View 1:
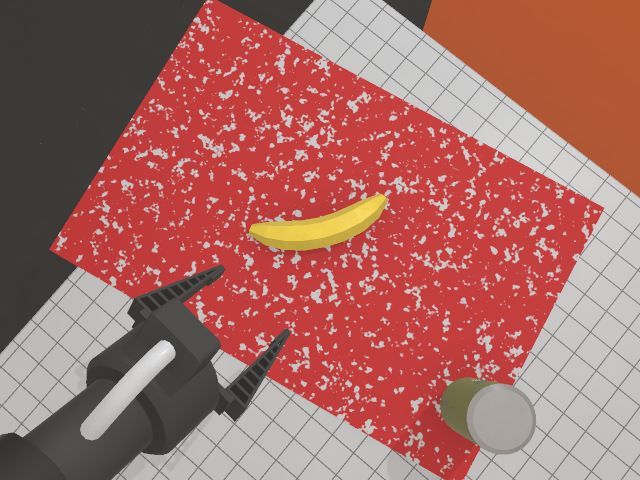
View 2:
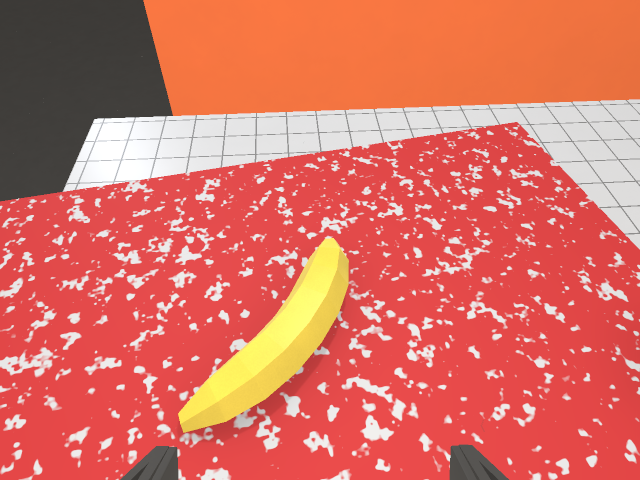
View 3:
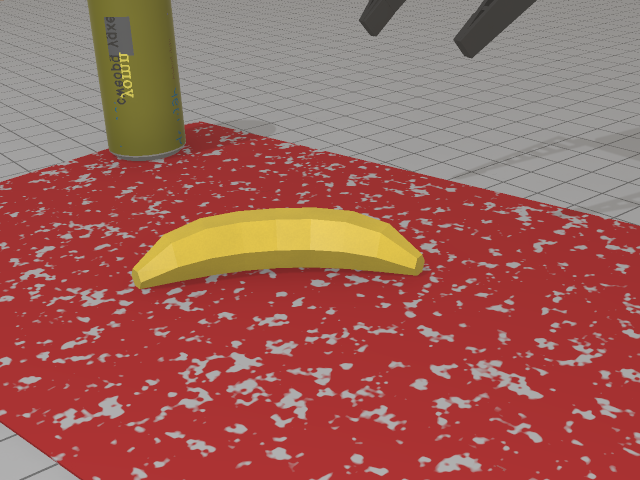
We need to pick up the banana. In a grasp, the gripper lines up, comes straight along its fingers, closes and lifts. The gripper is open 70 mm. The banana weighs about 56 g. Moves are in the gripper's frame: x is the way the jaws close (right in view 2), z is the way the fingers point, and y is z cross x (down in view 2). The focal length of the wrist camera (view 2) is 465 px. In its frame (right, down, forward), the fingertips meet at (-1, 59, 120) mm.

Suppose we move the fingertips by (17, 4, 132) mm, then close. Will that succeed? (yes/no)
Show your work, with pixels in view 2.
Open fingertips: (281, 322) and (410, 322)
Their height above the table: 8 mm
Way in: a finger hits the banana at (272, 358).
Answer: no
